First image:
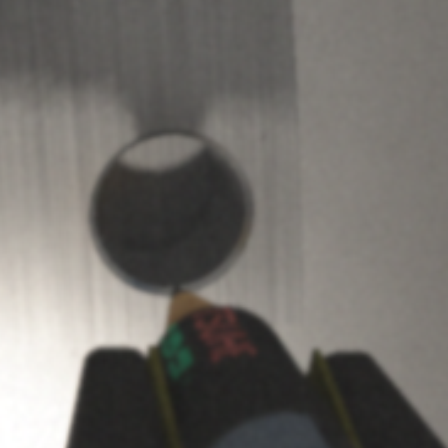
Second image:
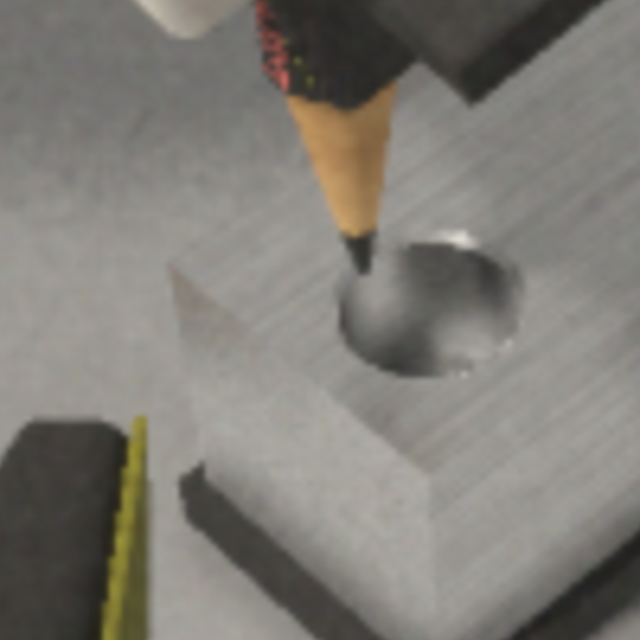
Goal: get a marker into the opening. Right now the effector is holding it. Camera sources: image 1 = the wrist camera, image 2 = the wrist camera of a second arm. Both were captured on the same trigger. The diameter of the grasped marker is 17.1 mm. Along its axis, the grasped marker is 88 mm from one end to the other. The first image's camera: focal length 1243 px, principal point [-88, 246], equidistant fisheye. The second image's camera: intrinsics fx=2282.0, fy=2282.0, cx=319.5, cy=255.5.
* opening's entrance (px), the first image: [172, 214]
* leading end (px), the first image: [177, 292]
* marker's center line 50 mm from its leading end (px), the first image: [240, 420]
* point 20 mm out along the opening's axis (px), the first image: [198, 245]
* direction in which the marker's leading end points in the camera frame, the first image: [0.07, -0.24, 0.97]
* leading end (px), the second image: [363, 271]
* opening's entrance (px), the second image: [428, 302]
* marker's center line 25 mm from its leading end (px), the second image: [345, 121]
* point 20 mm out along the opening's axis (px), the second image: [422, 194]
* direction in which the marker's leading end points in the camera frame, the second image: [0.10, 0.71, 0.70]
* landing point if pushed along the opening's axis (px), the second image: [368, 332]
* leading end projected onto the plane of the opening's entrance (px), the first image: [164, 271]
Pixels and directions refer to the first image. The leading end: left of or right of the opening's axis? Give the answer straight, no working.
left
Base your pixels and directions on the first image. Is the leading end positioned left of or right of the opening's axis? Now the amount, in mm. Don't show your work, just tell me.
left, 0.8 mm
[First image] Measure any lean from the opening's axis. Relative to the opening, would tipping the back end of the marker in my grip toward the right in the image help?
Yes
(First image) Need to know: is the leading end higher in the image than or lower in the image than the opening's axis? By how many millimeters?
lower, 9.1 mm
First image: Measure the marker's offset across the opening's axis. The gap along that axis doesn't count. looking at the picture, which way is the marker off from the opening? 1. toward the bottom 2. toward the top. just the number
1
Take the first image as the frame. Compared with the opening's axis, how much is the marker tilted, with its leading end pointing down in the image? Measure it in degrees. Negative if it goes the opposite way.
0
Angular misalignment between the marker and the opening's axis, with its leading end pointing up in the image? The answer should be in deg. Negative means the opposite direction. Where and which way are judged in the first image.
0
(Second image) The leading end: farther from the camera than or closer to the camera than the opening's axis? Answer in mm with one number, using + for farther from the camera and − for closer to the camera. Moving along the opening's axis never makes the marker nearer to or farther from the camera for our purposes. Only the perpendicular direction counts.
-4.3
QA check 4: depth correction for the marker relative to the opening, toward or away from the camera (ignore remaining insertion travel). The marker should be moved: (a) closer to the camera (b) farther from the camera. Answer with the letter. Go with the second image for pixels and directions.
b
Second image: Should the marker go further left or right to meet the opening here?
right
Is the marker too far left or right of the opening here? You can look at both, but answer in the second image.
left
